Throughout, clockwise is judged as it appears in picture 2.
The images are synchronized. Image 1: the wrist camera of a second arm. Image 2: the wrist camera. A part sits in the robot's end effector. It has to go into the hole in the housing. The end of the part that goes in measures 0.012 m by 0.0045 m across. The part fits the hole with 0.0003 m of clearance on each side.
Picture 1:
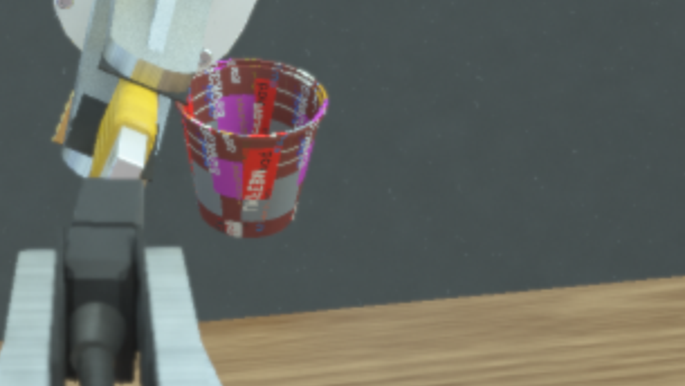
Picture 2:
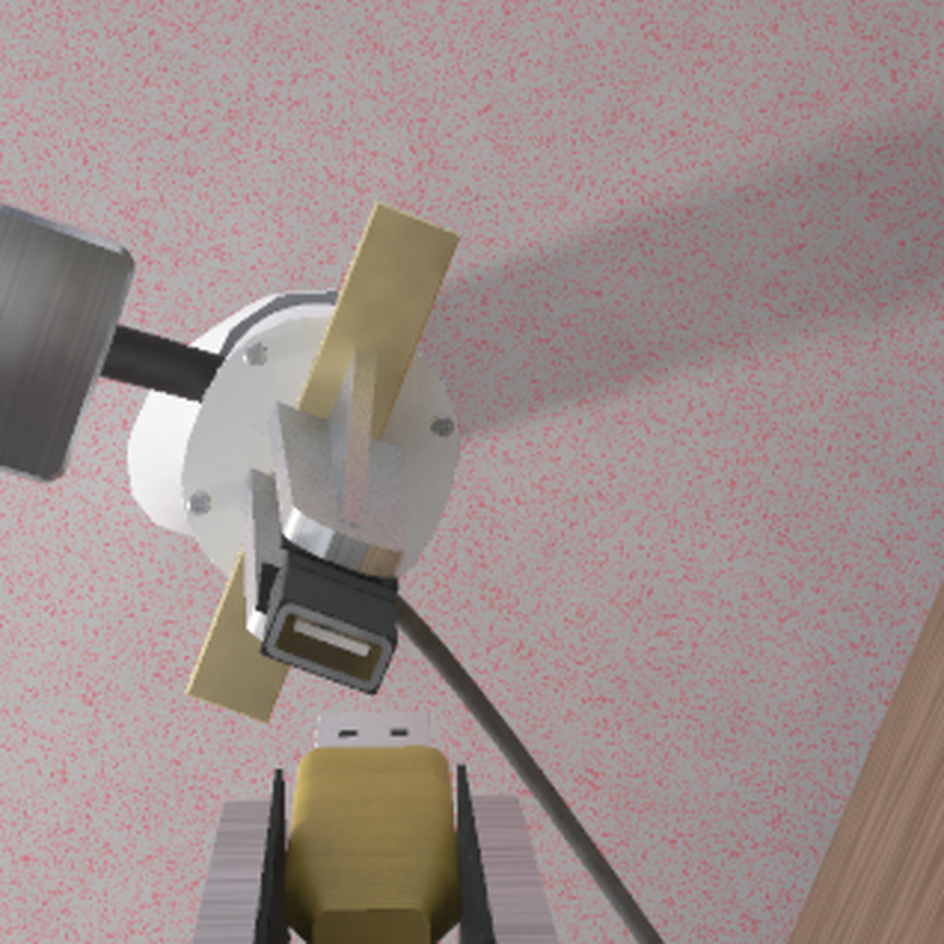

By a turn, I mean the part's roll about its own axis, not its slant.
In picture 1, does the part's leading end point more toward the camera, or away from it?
Toward
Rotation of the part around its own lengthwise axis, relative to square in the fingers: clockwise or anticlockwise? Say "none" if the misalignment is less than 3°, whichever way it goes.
none
